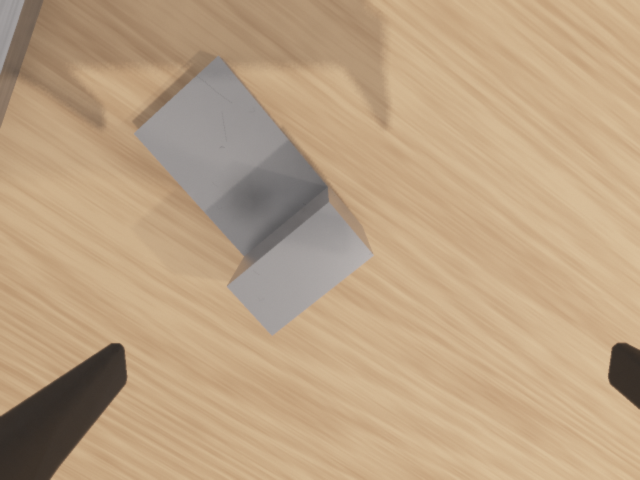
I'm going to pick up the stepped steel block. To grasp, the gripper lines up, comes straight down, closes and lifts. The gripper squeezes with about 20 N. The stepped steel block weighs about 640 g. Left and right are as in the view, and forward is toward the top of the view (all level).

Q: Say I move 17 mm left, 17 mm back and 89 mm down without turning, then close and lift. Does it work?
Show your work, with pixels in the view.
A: Open fingertips: [170, 297] and [438, 297]
Their height above the table: 21 mm
Way in: clear.
The fingers overlap it by 28 mm from their tips.
They meet a corner or a slope.
That's too steep for friction to hold.
Answer: No
